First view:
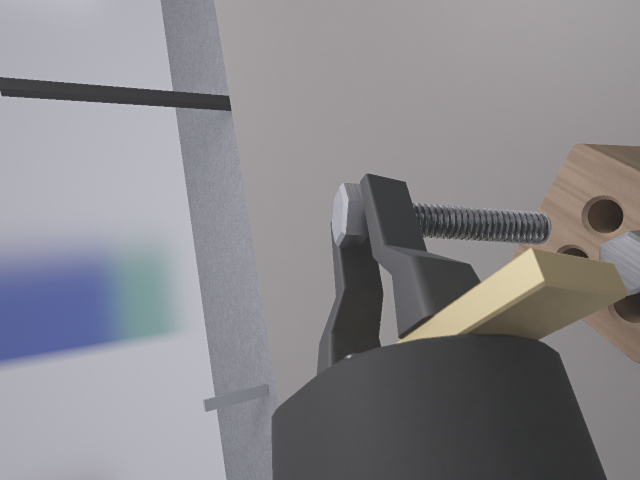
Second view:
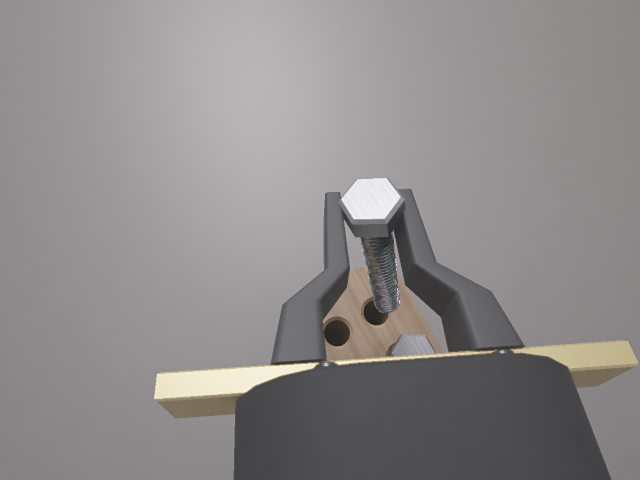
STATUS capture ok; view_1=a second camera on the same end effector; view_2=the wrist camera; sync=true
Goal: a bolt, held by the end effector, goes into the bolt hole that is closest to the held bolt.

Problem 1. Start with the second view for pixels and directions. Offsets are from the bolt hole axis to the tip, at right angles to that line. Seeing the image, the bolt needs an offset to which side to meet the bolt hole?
The right
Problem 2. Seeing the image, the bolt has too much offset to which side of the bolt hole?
The left
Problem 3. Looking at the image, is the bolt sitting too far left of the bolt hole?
Yes
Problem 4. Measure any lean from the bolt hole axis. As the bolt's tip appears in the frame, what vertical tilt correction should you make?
Tip tilted up
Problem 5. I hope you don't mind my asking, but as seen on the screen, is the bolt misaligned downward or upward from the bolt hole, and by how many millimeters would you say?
Downward, 1.4 mm
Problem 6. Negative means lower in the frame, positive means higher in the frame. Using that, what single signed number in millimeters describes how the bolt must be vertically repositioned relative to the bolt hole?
+1.4 mm
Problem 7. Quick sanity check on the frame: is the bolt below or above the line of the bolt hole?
Below
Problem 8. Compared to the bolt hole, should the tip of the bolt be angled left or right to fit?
Left.
